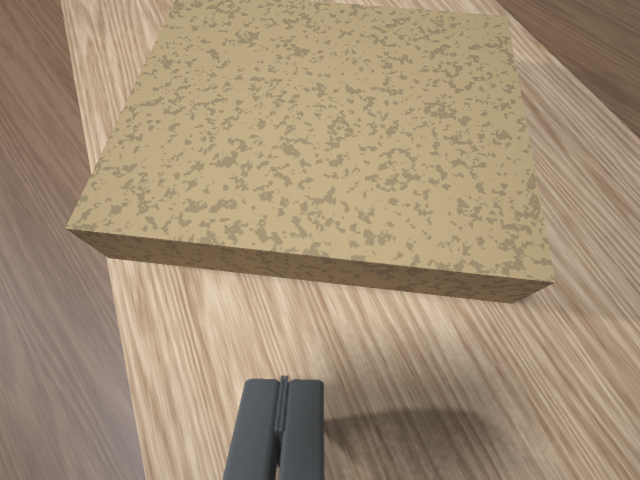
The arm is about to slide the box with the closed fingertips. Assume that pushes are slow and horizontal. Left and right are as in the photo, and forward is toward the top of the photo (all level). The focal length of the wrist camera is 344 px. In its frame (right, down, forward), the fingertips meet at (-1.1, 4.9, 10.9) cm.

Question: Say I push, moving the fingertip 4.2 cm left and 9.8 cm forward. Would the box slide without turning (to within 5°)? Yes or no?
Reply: No
